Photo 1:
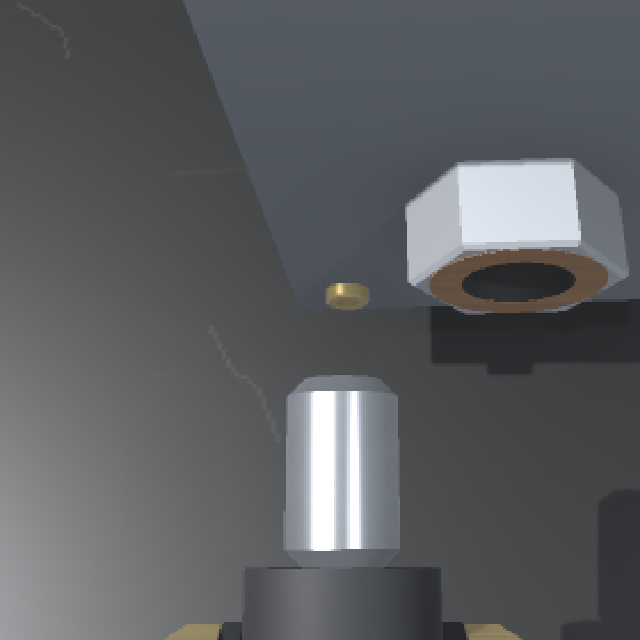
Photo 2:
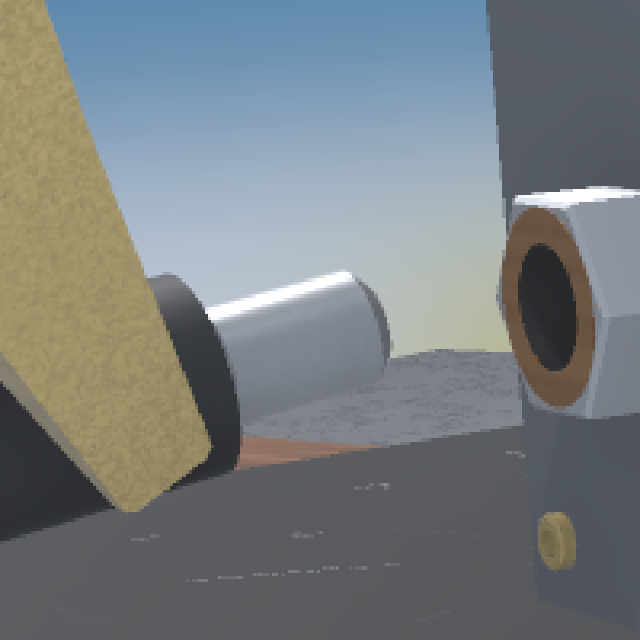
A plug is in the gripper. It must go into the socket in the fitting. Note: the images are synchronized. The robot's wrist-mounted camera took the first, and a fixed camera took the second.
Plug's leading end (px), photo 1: (342, 380)
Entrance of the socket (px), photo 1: (518, 282)
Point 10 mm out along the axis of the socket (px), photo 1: (527, 405)
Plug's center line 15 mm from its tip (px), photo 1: (342, 582)
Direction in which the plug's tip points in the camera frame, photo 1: [0.00, -0.93, 0.37]
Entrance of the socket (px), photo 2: (547, 307)
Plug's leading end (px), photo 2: (372, 322)
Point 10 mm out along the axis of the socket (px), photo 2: (419, 325)
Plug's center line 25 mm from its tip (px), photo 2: (49, 416)
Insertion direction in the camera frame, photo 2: [0.81, -0.15, 0.56]
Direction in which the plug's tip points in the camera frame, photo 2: [0.80, -0.29, 0.52]
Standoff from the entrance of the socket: 7.3 mm
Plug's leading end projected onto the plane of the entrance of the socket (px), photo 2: (462, 310)
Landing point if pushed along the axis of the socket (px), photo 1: (342, 294)

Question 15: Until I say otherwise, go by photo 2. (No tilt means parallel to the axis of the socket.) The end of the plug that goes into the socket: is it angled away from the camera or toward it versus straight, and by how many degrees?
Toward the camera, 2°

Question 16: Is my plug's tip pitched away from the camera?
No.

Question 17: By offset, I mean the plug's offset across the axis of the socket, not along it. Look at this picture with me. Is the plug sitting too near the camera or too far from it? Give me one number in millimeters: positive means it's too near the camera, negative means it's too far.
-14.7 mm

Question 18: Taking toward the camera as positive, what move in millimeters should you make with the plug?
14.7 mm

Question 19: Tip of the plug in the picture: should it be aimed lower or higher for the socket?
lower

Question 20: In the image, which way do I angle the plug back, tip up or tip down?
Tip down
